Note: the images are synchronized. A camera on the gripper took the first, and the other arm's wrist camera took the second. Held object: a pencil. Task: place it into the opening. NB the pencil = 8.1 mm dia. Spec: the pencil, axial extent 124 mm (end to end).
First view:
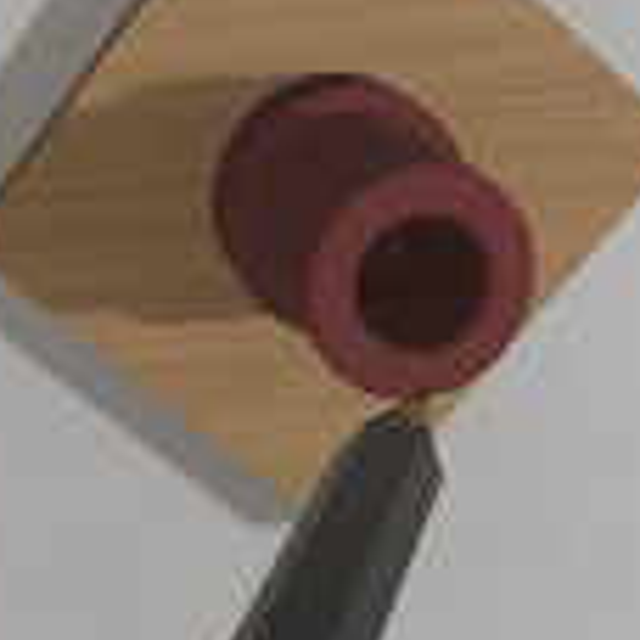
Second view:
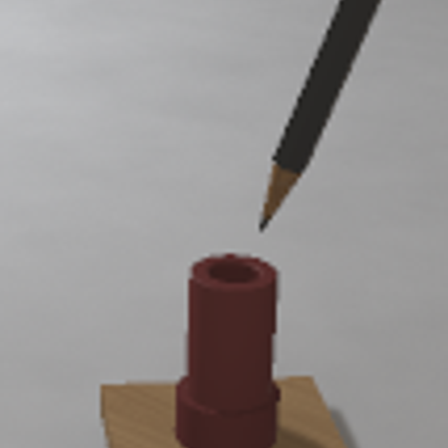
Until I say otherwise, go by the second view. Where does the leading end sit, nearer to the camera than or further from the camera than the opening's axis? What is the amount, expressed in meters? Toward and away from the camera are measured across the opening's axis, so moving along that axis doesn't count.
Further, 0.0045 m
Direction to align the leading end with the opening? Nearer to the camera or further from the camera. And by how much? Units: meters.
Nearer, 0.0045 m
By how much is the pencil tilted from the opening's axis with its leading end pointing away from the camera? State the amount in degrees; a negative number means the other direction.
13.3
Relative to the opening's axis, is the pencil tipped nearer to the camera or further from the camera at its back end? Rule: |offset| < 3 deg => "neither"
Nearer
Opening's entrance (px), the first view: [420, 286]
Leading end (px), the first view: [423, 392]
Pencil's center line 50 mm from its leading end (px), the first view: [311, 630]
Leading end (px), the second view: [260, 231]
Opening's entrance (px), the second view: [234, 271]
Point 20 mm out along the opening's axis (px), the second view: [239, 184]
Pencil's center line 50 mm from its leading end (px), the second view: [345, 36]
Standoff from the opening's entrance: 0.0078 m
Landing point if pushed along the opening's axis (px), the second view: [258, 264]
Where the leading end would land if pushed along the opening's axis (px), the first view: [401, 367]
